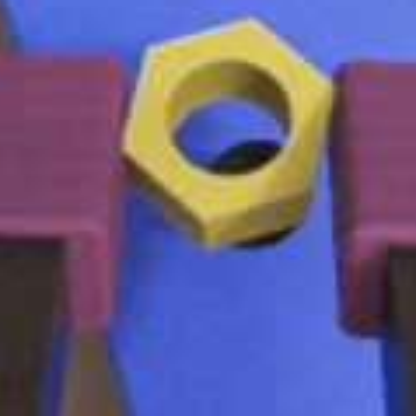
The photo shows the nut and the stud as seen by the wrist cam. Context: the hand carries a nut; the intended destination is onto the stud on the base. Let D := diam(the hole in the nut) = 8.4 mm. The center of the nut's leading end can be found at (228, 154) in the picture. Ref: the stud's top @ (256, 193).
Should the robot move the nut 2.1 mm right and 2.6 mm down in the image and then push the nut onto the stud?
No. Swing the nut's upper end 17° down in the image, pivoting on its bottom. Then make that move, and push it straight on.
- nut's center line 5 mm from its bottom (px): (228, 127)
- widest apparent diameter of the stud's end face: 107 px
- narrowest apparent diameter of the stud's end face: 105 px
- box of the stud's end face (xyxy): [203, 140, 309, 246]
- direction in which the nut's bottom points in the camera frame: [0.01, 0.35, 0.94]
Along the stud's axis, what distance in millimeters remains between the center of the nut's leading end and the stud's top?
Unclear from nearly end-on: roughly 0 to 5 mm. A look from the side would help.
